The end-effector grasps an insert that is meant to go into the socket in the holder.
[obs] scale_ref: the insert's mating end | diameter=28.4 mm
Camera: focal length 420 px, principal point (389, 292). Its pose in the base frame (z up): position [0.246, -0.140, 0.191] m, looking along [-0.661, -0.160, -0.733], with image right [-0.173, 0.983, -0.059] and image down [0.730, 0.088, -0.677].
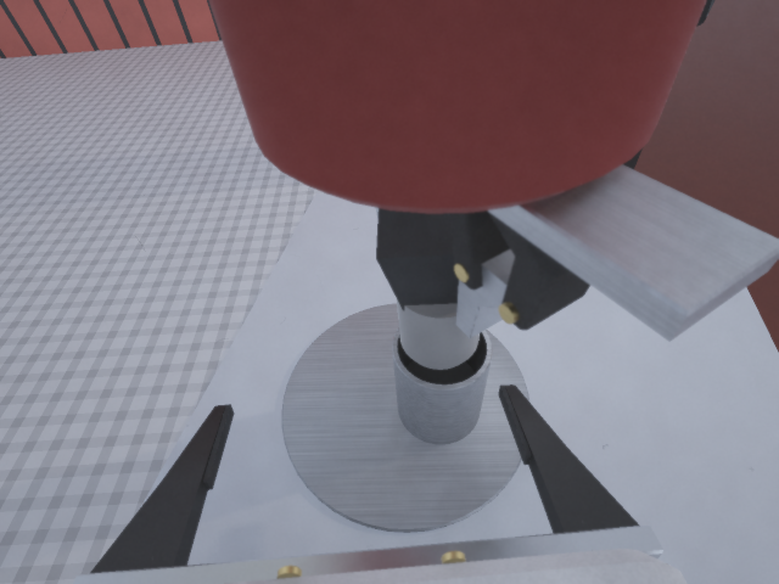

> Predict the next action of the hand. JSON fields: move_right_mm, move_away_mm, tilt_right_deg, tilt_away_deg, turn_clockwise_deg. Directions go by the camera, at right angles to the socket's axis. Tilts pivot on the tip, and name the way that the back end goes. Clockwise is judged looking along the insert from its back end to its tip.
{"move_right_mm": 1.1, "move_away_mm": -0.2, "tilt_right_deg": 1, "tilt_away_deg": 0, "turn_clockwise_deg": 0}
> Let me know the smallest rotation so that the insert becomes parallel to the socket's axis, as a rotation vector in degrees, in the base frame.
[-1, 0, 0]
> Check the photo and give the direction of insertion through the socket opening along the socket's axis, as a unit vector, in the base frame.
[0.00, 0.00, -1.00]
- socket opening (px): (441, 345)
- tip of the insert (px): (438, 341)
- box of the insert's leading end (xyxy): [406, 316, 472, 369]
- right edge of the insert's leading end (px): (472, 343)
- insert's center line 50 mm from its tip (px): (440, 236)
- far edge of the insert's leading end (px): (440, 315)
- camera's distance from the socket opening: 15.9 cm
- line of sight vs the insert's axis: 36°
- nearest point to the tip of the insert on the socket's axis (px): (441, 341)
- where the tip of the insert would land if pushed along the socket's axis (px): (438, 344)
